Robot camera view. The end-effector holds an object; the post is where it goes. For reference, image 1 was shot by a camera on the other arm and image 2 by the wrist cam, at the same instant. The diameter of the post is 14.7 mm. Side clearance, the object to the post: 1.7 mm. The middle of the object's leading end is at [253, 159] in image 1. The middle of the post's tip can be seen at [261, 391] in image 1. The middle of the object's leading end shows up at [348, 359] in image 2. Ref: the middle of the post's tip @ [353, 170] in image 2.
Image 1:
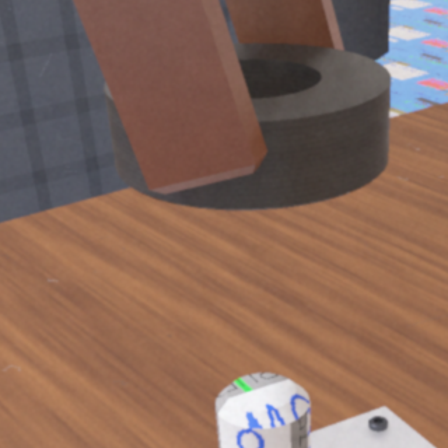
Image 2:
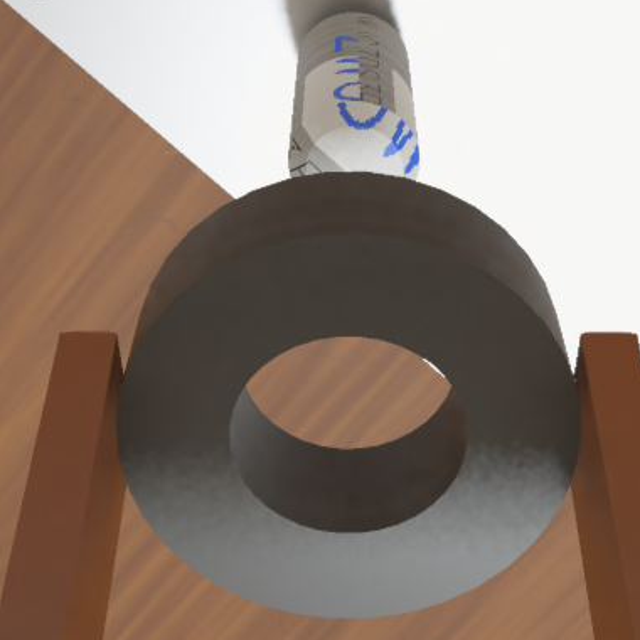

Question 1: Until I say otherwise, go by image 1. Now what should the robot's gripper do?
It's lined up and straight, so slide it straight on.
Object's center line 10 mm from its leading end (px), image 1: [248, 78]
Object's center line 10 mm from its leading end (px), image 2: [348, 437]
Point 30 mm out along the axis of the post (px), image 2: [355, 327]
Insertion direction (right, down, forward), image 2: [0.00, -0.34, 0.94]
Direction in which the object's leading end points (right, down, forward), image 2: [0.00, -0.34, 0.94]
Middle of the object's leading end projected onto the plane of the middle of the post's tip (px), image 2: [348, 165]
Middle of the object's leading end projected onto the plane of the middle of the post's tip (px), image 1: [266, 389]
